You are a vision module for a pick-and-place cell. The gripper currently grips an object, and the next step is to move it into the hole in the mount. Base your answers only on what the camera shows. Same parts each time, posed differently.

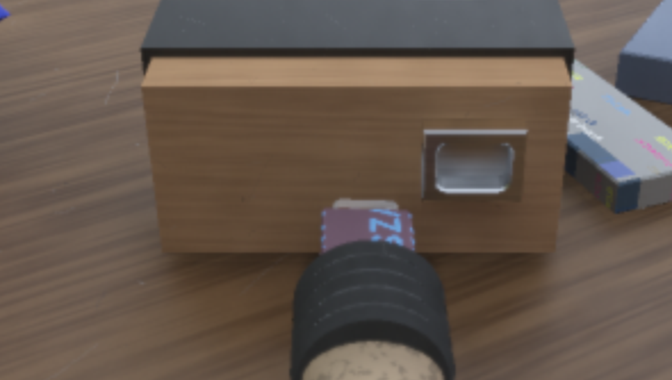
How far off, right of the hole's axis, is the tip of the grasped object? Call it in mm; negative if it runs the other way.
-22.2
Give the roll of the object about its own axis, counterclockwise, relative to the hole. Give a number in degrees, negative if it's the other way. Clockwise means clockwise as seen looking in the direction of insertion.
-3
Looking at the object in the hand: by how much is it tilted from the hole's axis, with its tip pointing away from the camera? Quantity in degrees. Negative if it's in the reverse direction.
1
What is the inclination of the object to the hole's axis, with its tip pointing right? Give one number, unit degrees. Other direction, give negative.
-2
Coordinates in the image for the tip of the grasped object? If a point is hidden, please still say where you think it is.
(364, 217)
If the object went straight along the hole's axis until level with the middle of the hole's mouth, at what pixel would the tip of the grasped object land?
(365, 210)

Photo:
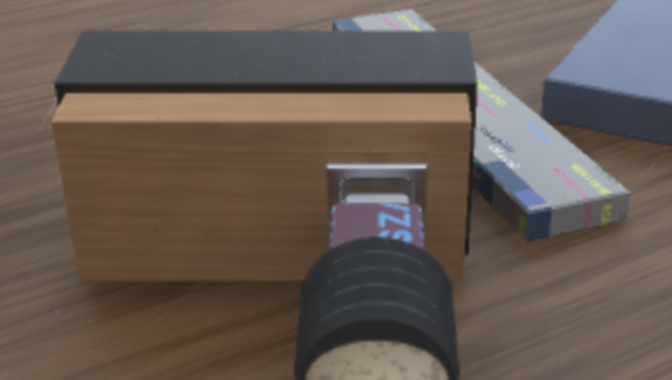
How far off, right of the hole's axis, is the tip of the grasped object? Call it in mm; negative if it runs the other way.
0.0
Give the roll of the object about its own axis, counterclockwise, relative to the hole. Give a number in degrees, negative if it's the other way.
0
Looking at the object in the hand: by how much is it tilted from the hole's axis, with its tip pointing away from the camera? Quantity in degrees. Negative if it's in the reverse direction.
0
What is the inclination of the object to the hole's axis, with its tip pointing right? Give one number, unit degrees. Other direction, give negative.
0
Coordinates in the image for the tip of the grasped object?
(376, 211)
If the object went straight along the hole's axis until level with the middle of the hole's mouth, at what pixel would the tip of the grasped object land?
(376, 200)

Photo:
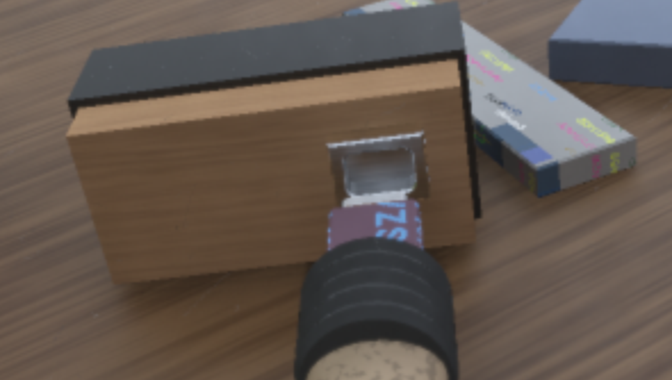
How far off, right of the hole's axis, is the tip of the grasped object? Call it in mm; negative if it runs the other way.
-0.7
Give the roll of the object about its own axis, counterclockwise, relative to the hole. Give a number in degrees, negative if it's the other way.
0
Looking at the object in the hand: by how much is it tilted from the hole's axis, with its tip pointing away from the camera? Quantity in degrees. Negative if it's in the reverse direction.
0
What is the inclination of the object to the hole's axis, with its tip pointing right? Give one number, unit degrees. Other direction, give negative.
0
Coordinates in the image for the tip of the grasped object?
(376, 211)
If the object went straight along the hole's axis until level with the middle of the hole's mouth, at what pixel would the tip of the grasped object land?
(376, 174)
